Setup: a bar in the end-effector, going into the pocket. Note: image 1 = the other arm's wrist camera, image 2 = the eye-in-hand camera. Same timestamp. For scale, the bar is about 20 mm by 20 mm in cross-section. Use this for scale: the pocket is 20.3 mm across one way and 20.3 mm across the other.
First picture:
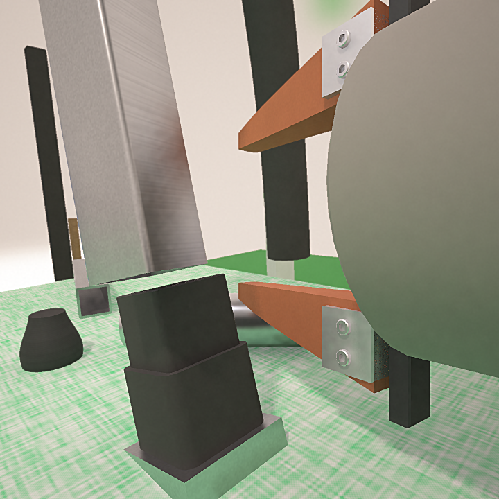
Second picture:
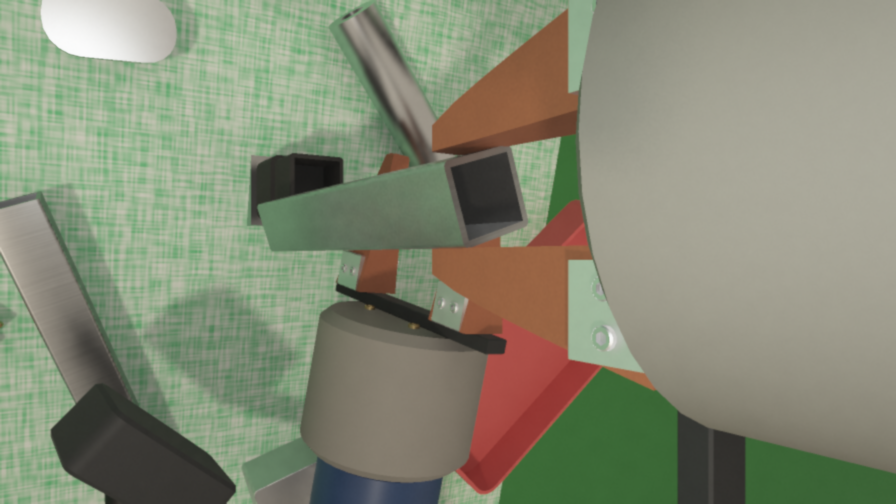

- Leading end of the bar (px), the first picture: (150, 274)
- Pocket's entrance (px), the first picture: (170, 284)
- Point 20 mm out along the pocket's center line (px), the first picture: (156, 218)
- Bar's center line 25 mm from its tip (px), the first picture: (131, 170)
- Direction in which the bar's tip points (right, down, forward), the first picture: [0.20, 0.98, -0.05]
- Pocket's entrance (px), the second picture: (317, 183)
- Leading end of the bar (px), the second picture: (287, 222)
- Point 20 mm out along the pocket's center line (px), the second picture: (335, 178)
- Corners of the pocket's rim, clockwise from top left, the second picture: (294, 157), (339, 161), (339, 207), (294, 205)
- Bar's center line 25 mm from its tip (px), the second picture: (309, 219)
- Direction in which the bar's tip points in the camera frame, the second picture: [-0.56, 0.00, 0.83]
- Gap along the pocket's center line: 3.8 mm
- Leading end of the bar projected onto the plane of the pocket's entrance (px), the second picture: (284, 222)
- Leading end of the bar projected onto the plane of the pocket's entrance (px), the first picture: (154, 290)
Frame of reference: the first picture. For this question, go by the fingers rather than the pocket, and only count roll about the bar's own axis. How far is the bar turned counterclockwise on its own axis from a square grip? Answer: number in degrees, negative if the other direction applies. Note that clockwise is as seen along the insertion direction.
17
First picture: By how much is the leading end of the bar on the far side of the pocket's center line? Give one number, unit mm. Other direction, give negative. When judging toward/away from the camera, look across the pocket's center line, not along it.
-22.3
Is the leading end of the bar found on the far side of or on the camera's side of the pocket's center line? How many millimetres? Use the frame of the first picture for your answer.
22.3 mm to the camera's side
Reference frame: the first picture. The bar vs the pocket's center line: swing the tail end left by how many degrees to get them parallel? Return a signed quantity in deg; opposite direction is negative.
1
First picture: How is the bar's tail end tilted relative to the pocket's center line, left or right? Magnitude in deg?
1° right
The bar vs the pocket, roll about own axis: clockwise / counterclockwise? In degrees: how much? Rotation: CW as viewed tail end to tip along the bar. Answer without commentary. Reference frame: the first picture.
17° counterclockwise
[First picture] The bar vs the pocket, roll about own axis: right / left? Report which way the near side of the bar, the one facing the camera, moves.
Right
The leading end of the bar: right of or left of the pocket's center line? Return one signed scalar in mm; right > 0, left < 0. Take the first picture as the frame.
-4.2
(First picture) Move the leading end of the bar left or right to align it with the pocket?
Right
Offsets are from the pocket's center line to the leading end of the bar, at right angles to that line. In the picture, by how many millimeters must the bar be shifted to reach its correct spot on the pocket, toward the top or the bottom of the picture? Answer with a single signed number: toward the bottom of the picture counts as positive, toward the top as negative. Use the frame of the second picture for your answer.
-13.3 mm
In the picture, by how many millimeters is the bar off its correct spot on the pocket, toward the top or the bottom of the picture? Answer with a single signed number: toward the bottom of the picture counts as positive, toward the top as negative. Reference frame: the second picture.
+13.3 mm
